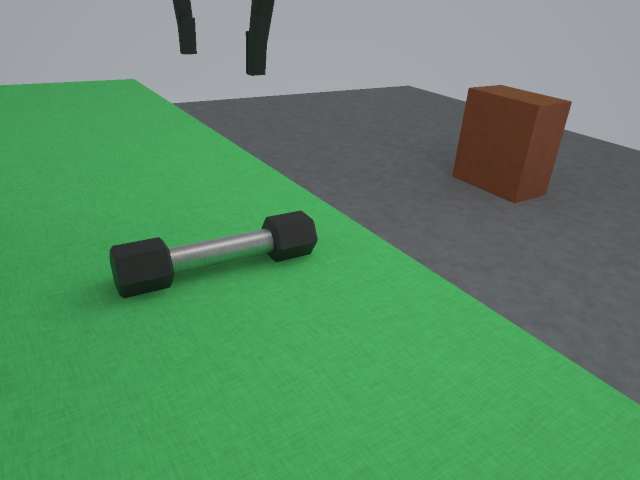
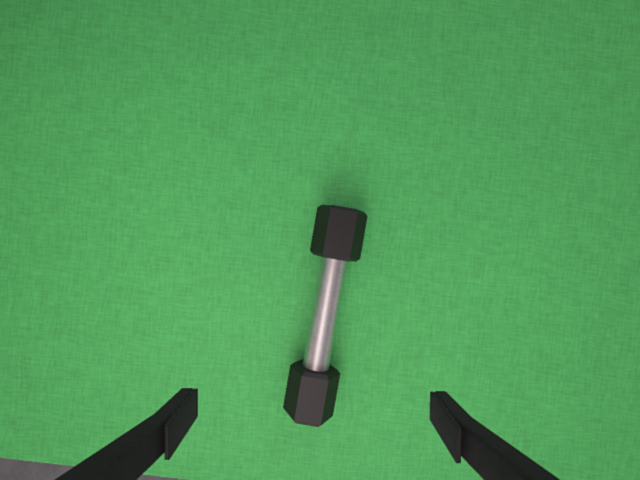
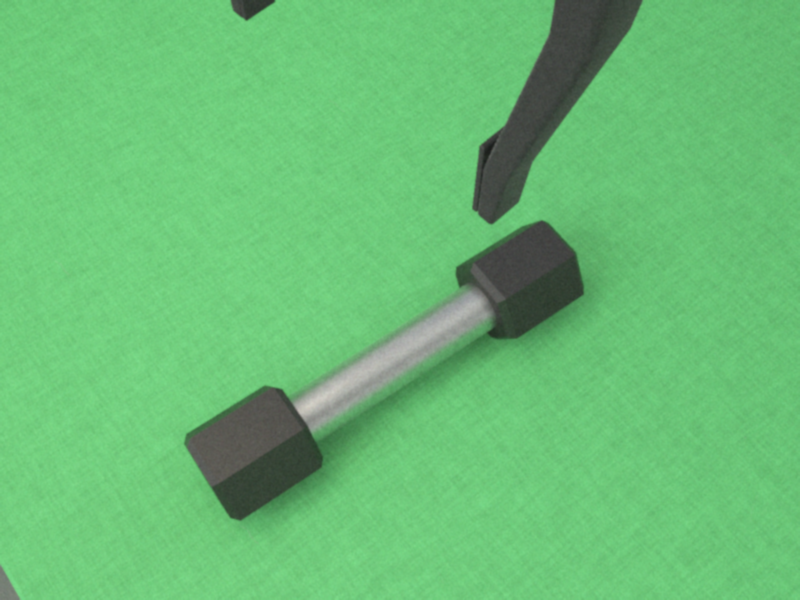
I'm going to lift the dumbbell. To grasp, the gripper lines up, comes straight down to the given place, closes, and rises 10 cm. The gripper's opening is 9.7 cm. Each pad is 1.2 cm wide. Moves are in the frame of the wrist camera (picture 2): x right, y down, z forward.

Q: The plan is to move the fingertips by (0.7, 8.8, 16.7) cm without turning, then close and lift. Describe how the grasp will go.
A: It slips out of the fingers as they lift.

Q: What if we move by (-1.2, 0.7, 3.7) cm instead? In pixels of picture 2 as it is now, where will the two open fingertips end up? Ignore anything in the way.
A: (200, 382) and (384, 385)

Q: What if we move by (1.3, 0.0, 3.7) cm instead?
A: (248, 369) and (432, 371)

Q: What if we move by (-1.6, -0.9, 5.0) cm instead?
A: (201, 344) and (373, 347)

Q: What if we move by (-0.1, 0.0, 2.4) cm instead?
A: (213, 379) and (411, 381)
